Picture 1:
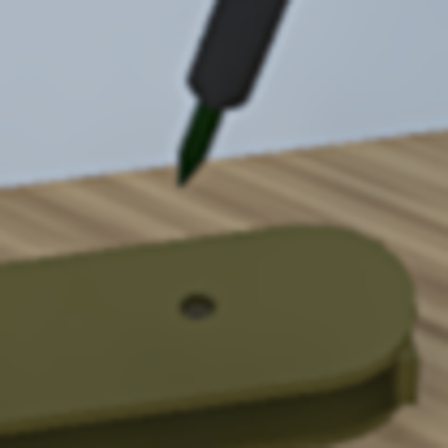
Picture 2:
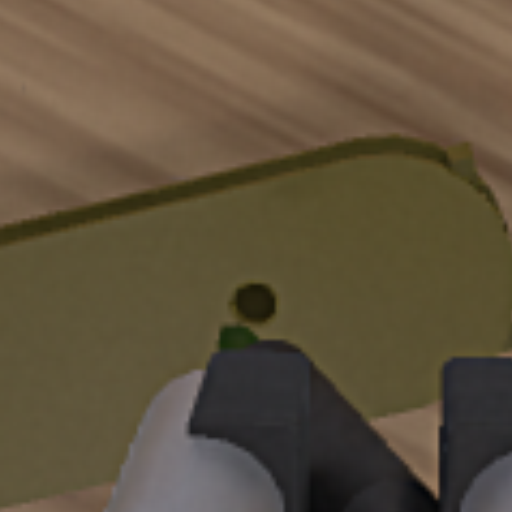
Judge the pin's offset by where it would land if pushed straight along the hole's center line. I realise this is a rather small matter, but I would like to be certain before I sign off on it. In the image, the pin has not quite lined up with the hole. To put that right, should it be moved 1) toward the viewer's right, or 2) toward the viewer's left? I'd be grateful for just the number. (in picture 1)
1
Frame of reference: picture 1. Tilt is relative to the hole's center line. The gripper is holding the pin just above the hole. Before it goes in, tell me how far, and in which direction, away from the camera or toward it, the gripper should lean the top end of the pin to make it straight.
3 degrees, away from the camera
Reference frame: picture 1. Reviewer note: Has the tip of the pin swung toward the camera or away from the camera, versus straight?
The tip has swung 3° away from the camera.
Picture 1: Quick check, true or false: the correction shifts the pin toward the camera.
True
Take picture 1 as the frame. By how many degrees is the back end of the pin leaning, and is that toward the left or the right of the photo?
18°, toward the right.
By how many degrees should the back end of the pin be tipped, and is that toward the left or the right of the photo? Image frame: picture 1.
18°, toward the left.
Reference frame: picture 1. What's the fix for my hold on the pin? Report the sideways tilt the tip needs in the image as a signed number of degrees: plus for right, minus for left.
18°
